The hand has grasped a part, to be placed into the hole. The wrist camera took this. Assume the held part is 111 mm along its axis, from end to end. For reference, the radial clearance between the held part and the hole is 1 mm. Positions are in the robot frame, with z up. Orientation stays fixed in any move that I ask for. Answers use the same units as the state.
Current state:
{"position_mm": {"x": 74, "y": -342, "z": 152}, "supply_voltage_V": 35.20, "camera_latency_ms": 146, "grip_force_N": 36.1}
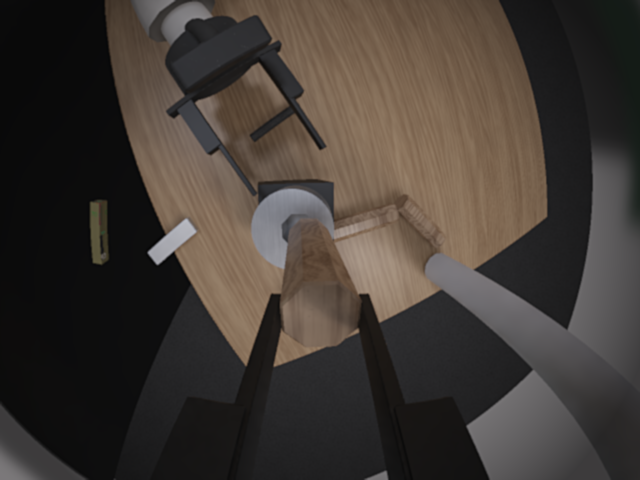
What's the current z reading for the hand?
152 mm
